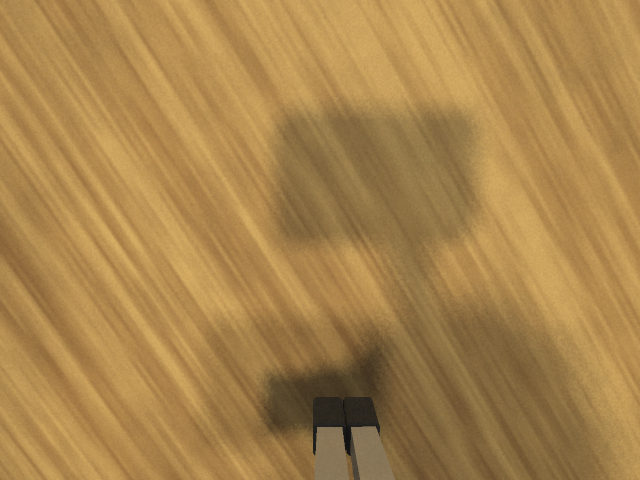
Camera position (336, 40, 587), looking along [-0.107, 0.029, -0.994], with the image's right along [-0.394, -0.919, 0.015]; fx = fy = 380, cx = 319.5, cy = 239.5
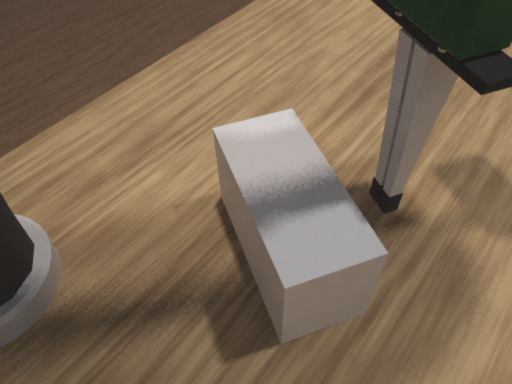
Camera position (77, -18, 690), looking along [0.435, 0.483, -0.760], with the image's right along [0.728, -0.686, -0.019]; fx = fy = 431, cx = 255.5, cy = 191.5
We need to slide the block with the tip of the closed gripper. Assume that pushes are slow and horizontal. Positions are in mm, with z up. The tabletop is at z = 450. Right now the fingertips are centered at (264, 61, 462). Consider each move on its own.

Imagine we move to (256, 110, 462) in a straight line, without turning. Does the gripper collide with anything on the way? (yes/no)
no

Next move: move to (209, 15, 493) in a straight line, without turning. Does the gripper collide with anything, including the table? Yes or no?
No

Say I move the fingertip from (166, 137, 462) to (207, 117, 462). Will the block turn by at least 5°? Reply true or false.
true

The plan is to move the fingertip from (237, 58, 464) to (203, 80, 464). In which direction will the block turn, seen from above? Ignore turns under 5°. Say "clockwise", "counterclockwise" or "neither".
neither

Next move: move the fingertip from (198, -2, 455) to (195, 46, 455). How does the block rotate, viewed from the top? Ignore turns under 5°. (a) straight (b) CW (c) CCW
a

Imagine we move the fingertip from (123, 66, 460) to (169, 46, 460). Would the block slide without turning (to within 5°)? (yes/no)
no

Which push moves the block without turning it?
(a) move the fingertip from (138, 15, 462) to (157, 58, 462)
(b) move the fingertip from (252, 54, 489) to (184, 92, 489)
(b)

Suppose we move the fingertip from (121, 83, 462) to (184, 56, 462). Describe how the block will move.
It slides, and turns counterclockwise by about 25° (seen from above).

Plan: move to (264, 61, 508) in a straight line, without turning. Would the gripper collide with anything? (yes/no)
no

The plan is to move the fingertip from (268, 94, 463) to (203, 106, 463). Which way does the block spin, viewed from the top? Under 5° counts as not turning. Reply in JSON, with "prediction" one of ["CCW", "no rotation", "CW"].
{"prediction": "CCW"}
